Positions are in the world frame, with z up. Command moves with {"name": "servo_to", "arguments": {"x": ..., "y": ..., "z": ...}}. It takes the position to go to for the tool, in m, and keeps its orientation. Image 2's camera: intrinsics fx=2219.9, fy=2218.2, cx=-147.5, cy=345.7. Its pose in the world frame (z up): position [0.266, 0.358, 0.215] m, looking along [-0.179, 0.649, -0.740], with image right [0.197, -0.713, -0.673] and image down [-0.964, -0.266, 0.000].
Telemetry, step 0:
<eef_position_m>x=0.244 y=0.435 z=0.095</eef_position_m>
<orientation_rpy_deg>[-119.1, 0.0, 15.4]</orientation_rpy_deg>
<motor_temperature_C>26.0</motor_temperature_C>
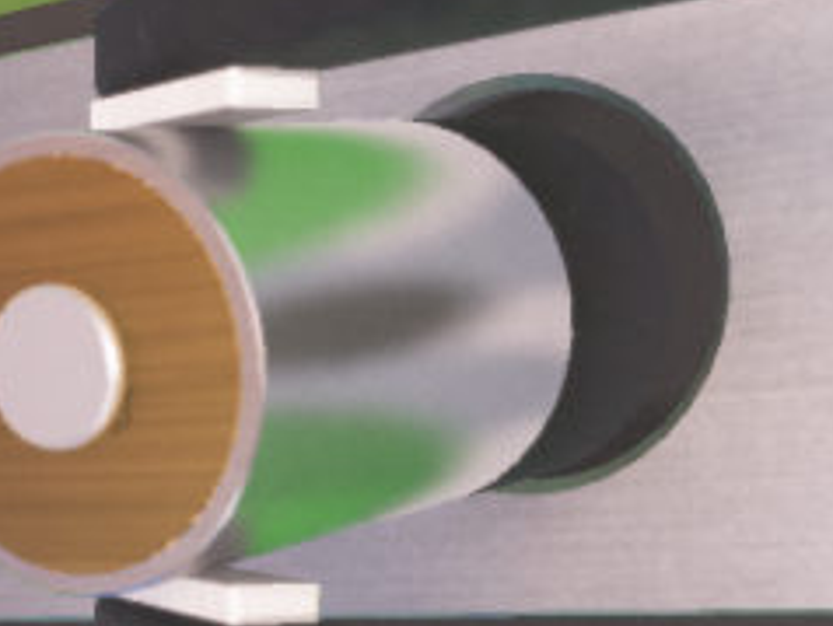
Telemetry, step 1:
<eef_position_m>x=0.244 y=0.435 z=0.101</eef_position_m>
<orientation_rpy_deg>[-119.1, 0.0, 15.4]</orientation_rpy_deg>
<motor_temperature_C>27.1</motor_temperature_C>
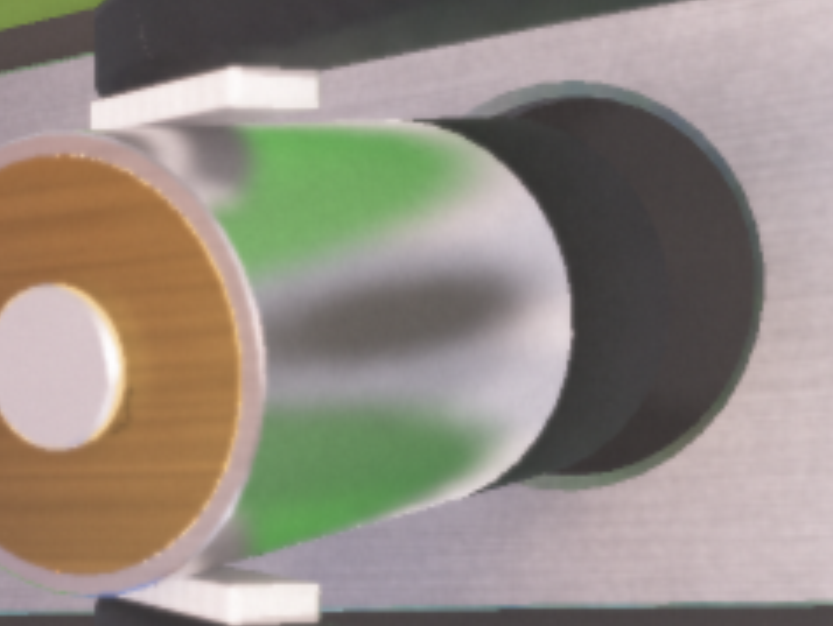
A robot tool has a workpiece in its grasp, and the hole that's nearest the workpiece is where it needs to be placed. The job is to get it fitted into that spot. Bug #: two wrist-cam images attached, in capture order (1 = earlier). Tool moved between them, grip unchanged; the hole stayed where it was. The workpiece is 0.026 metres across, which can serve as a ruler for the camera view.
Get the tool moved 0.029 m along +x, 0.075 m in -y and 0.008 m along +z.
{"name": "servo_to", "arguments": {"x": 0.273, "y": 0.360, "z": 0.109}}

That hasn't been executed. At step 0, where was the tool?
x=0.244 y=0.435 z=0.095
